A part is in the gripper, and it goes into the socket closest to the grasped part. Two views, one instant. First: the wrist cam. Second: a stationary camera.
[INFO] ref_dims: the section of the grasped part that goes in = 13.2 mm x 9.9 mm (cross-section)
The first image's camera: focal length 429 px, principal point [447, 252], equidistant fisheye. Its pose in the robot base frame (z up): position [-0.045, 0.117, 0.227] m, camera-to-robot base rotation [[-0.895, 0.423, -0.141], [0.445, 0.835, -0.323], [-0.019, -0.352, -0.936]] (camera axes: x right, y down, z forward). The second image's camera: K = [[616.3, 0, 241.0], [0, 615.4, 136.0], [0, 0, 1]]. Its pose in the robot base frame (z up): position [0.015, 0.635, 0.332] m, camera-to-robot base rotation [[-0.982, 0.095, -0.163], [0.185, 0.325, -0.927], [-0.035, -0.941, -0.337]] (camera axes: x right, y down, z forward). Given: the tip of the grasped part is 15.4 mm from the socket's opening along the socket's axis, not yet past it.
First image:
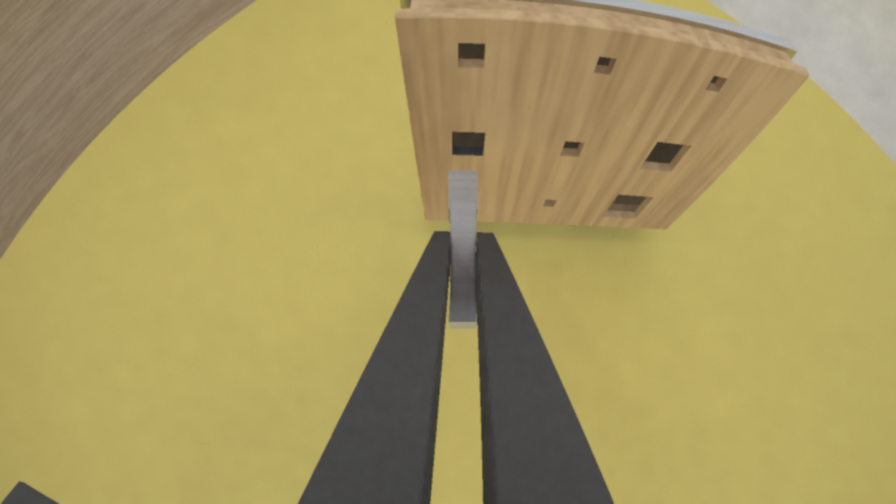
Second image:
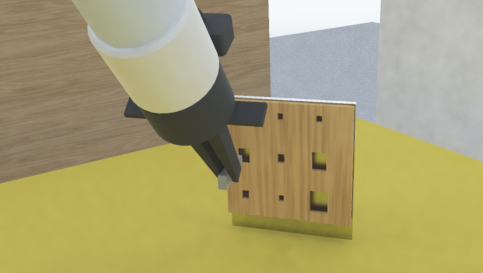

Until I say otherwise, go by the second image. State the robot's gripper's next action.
Tilt the part's back end 3 deg up in the image, pivoting on its leading end. Move the part 0.002 m right. Then guide it straight in.
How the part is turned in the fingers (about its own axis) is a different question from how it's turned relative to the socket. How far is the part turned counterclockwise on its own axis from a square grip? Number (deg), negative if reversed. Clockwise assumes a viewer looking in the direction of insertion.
0
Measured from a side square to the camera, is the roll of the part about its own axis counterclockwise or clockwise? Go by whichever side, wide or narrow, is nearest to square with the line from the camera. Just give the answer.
Counterclockwise
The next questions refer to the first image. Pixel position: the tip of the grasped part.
[462, 178]
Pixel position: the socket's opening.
[468, 144]
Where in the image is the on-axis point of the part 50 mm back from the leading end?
[462, 317]
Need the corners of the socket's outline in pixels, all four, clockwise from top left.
[453, 132], [484, 133], [482, 155], [453, 154]
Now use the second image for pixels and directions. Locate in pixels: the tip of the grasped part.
[237, 160]
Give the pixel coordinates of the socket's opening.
[244, 155]
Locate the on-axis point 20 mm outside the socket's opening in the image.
[238, 162]
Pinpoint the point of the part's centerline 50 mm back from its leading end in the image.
[223, 181]
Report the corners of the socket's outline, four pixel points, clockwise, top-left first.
[238, 148], [248, 149], [249, 162], [239, 161]
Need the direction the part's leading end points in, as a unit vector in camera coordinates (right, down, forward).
[0.28, -0.38, 0.88]
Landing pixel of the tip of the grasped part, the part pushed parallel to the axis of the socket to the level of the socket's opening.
[242, 155]
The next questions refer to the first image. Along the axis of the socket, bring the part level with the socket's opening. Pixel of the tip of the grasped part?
[463, 143]
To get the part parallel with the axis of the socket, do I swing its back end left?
Yes
